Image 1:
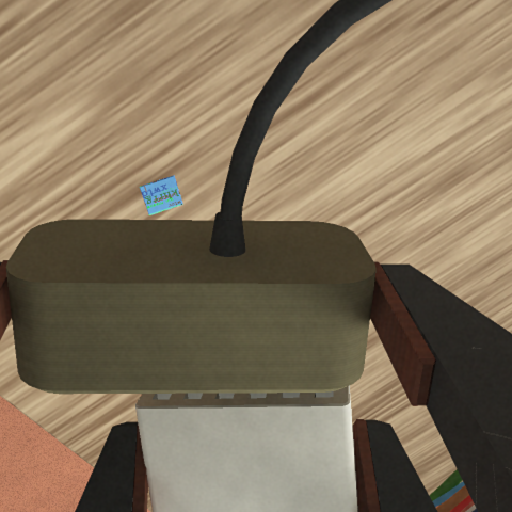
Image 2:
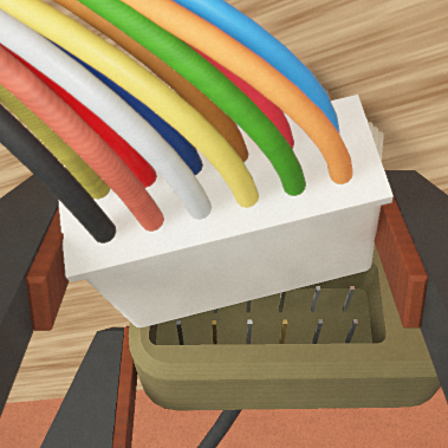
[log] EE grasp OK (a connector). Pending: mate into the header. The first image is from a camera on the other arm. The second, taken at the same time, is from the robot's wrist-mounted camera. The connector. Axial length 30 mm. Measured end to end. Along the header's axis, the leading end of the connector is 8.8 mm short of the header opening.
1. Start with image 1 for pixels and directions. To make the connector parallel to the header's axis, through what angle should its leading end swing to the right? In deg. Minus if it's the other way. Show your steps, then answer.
Leading end at (243, 385)
20 mm back along its center line: (254, 477)
If it were straight, that would be at (240, 469)
The difference has a component of 14.1 px to the right
At about 5.07 px/mm, that's 14.1 / 5.07 = 2.8 mm
Its rear end leans asin(2.8 / 20) = 8° that way, so its leading end points to the left
=> 8
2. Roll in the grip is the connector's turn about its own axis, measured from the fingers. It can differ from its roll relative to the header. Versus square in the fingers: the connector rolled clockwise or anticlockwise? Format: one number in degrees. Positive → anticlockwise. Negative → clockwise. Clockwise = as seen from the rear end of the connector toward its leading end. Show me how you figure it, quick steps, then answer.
Across its leading end, its midline runs from (144, 387) to (349, 383)
Square in the fingers, that would run from (140, 398) to (346, 372)
So it's rolled about 12° anticlockwise
=> 12
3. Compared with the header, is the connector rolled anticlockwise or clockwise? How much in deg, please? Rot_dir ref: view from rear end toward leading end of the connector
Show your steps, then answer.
Across its leading end, its midline runs from (144, 387) to (349, 383)
Matched to the header, that would run from (140, 397) to (346, 373)
So it's rolled about 12° anticlockwise
=> 12 degrees anticlockwise
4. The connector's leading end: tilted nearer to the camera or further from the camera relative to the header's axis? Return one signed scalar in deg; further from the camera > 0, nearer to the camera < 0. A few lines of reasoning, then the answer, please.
Leading end at (243, 385)
20 mm back along its center line: (254, 477)
If it were straight, that would be at (240, 469)
The difference has a component of 8.5 px nearer to the camera
At about 3.67 px/mm, that's 8.5 / 3.67 = 2.3 mm
Its rear end leans asin(2.3 / 20) = 7° that way, so its leading end points further from the camera
=> 7
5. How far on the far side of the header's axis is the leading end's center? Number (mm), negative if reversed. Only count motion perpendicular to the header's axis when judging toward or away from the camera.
4.4
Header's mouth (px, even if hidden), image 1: (224, 357)
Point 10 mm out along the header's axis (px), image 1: (223, 404)
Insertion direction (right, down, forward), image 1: [0.03, -0.93, -0.37]
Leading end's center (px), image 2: (245, 256)
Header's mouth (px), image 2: (267, 301)
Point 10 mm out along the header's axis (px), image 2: (270, 277)
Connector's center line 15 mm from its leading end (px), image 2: (233, 223)
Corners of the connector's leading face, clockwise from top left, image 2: (122, 244), (348, 188), (374, 269), (133, 330)
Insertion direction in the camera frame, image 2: [-0.05, 0.58, 0.81]
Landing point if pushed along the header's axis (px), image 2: (244, 279)
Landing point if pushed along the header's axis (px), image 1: (245, 345)
